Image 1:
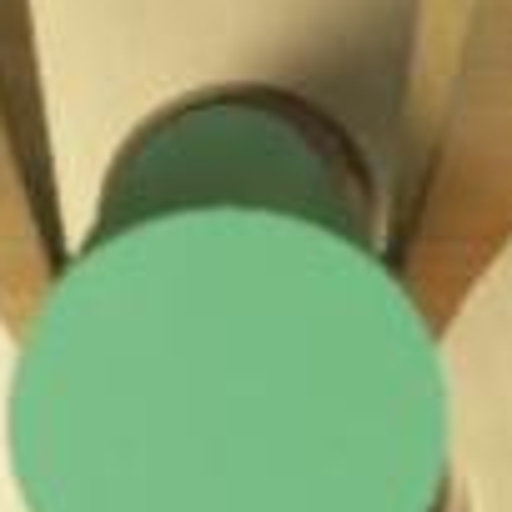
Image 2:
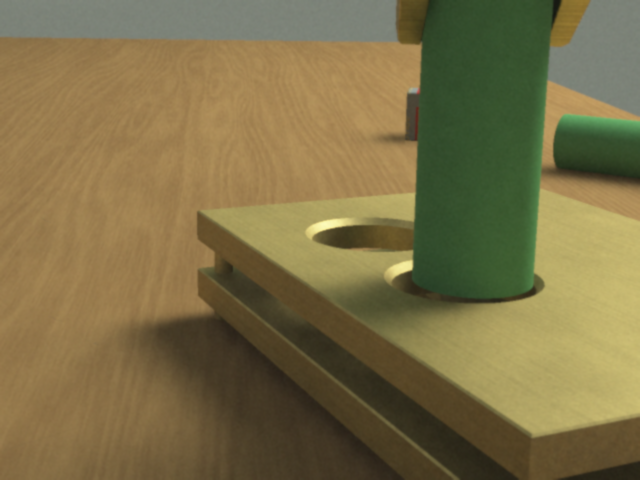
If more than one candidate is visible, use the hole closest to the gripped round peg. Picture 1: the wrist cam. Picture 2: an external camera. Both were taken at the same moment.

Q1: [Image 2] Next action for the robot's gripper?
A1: It's lined up and straight, so push it straight in.
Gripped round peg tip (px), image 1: (225, 211)
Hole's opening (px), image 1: (237, 224)
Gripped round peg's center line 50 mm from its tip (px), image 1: (225, 290)
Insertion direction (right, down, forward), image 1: [0.00, -0.31, 0.95]
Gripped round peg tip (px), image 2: (472, 280)
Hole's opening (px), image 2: (463, 278)
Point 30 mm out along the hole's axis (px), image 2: (471, 140)
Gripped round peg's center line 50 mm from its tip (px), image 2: (485, 42)
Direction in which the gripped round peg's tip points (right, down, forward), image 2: [-0.02, 0.97, 0.25]
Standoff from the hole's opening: 0.2 mm
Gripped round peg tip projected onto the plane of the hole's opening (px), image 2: (472, 280)
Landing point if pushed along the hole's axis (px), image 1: (225, 211)
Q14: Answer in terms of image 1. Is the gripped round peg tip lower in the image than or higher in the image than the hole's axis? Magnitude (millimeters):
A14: Higher, 1.5 mm
